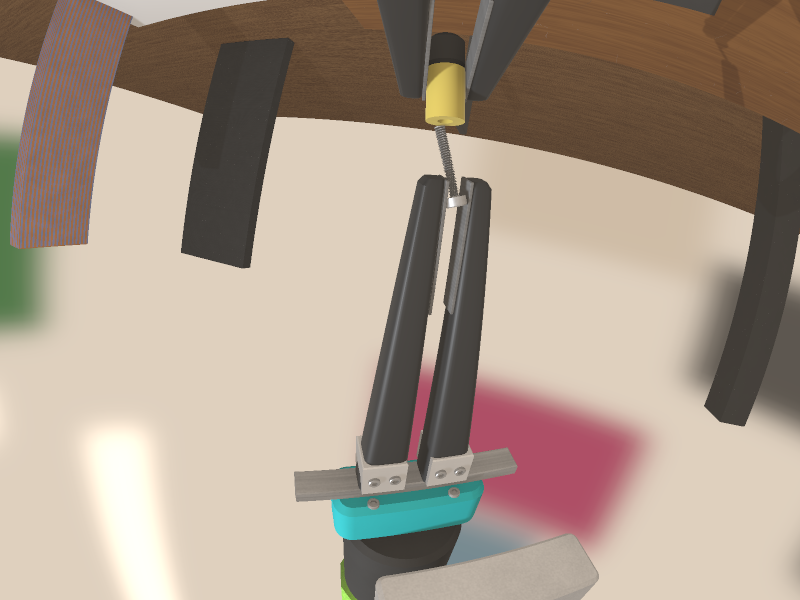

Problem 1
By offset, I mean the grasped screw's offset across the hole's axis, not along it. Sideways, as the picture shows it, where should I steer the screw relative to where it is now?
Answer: Further right

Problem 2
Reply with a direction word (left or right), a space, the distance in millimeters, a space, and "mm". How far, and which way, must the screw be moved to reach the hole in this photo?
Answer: right 1.5 mm

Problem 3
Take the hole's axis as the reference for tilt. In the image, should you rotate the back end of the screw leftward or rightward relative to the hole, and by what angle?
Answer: Leftward, 13.4°

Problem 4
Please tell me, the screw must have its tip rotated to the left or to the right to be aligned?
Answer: To the right.

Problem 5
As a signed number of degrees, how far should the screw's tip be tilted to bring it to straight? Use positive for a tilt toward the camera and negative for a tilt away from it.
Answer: -4.7°

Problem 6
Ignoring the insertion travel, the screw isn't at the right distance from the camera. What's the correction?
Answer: Bring it closer to the camera.

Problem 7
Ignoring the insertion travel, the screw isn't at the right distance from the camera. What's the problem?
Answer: It's too far from the camera.
